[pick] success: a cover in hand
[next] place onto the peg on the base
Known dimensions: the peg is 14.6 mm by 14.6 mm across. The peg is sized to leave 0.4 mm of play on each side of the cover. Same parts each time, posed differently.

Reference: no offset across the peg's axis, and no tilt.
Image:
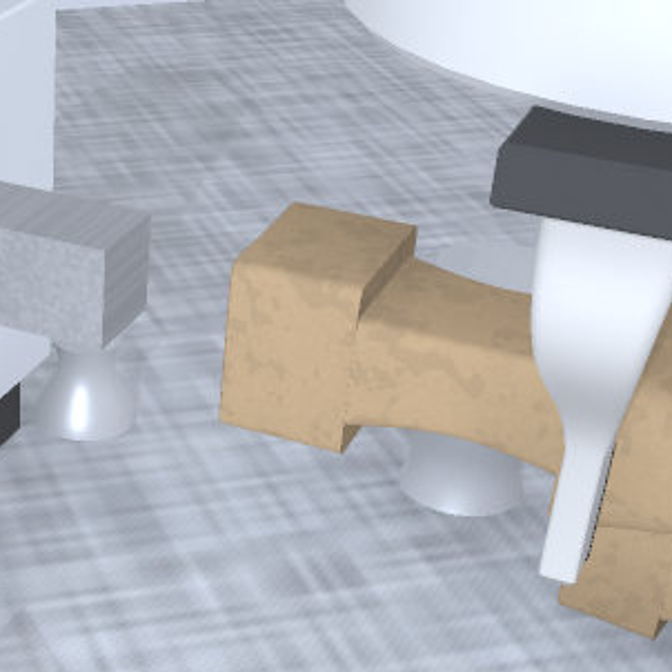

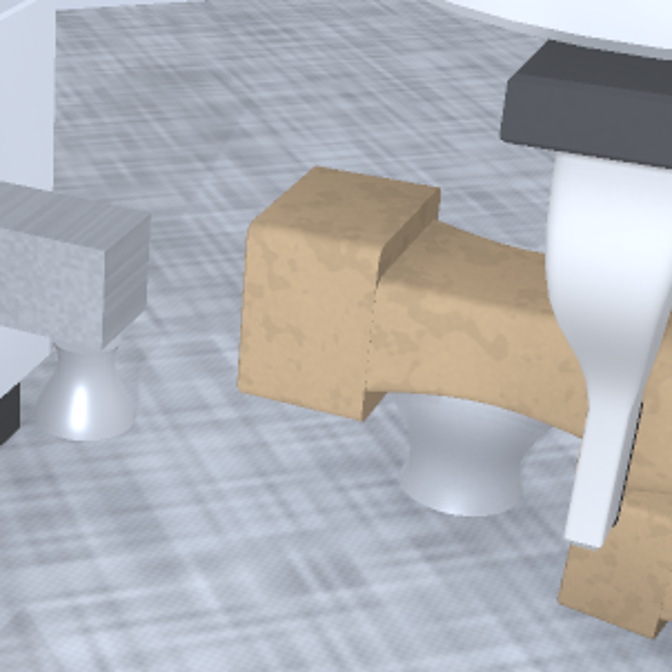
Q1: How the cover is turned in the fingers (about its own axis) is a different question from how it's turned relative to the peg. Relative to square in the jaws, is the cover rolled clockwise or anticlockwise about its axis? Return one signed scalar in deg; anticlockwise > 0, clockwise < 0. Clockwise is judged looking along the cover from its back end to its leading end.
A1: 0.0
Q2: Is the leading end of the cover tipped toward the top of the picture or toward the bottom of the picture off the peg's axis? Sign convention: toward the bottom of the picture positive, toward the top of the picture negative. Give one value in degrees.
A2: 0.6
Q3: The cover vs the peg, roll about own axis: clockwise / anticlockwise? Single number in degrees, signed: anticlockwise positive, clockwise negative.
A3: 0.0
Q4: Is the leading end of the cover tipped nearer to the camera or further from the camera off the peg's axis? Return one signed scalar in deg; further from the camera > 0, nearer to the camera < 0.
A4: 2.0
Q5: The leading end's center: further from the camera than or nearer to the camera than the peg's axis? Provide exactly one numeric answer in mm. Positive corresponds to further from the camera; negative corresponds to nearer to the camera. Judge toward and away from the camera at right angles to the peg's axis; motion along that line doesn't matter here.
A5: -4

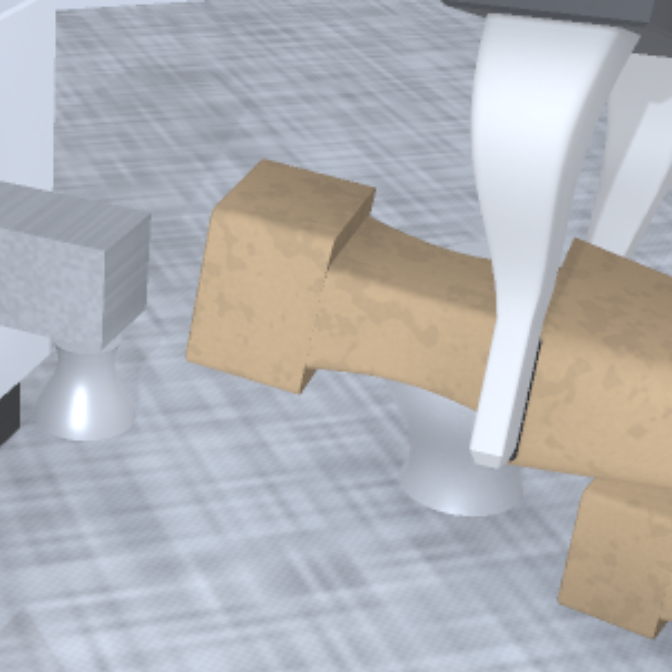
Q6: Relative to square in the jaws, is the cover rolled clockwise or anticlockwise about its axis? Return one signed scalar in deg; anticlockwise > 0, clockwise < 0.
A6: 15.8
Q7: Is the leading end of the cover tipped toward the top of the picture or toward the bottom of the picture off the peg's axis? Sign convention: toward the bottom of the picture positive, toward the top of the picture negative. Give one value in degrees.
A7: -3.2
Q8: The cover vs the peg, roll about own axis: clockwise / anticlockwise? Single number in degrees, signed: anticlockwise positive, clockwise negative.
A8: -2.1
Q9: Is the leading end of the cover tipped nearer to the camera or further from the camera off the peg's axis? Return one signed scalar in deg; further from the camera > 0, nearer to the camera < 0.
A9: -5.6
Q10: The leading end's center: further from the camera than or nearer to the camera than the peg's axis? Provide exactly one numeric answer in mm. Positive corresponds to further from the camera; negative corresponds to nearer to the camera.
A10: 13

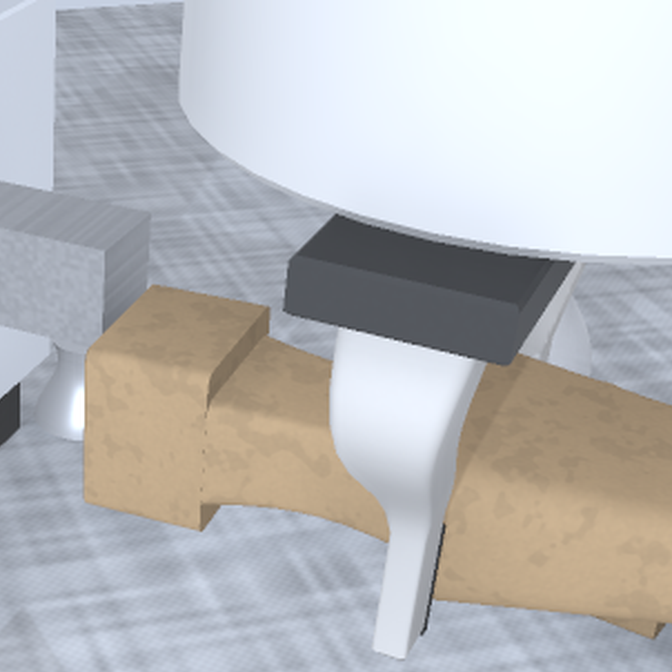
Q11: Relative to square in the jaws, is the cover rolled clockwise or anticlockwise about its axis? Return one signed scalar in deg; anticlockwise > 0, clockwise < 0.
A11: -0.1
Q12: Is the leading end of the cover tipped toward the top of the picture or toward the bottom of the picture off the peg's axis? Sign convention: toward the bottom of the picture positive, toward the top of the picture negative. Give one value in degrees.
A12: 1.8
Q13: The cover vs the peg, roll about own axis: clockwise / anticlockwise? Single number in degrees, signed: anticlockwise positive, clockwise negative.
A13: -0.1
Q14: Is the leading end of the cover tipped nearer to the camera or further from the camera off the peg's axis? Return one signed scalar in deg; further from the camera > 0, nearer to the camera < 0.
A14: -1.1
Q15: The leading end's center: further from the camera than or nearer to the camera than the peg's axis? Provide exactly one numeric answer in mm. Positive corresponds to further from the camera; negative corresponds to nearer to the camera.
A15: -3

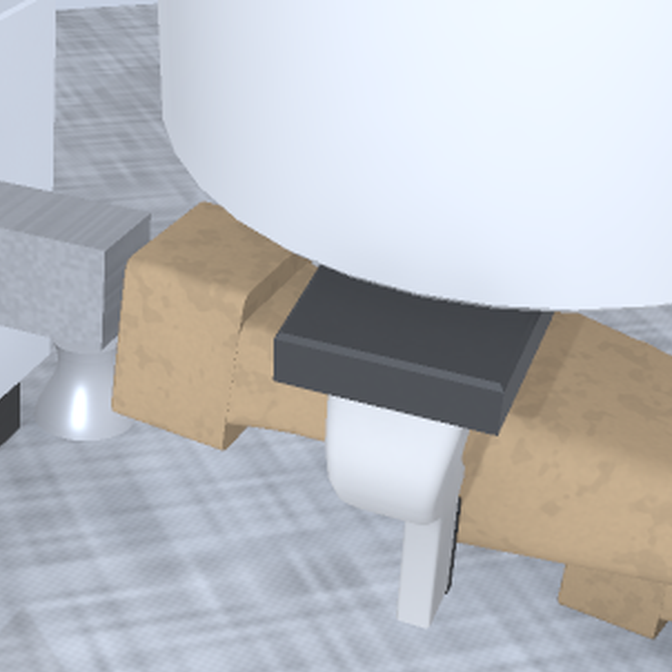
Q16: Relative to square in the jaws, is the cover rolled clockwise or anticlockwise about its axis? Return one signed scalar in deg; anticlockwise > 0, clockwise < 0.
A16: -12.2
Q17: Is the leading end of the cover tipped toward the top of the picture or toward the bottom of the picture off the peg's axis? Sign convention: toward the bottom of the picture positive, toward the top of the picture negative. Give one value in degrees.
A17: -4.5
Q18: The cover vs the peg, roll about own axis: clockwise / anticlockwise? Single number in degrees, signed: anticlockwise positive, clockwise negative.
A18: 0.6
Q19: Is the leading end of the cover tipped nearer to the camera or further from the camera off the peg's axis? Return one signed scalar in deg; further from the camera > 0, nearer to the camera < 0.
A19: 0.8
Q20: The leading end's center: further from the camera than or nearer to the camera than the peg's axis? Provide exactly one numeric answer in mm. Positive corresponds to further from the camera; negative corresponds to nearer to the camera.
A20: 0

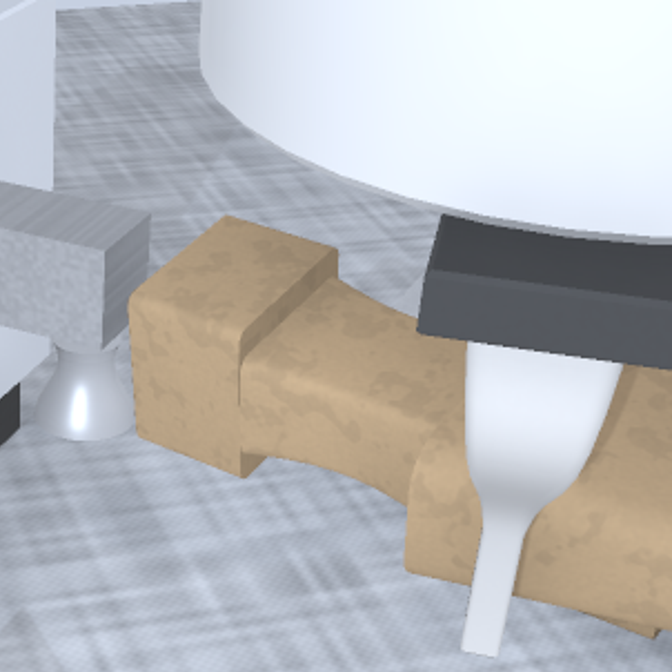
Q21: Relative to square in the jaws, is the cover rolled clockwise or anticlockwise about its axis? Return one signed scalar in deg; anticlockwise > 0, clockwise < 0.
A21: 7.3
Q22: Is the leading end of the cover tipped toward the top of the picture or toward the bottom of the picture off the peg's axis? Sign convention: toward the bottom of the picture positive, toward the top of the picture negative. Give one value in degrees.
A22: -5.1
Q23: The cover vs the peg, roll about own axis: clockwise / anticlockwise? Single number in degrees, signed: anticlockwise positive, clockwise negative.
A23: 9.8
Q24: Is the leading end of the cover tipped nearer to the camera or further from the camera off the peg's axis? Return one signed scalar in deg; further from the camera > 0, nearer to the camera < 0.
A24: 9.5
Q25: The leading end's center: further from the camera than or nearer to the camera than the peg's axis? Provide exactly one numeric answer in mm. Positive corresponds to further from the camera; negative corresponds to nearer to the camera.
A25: -2
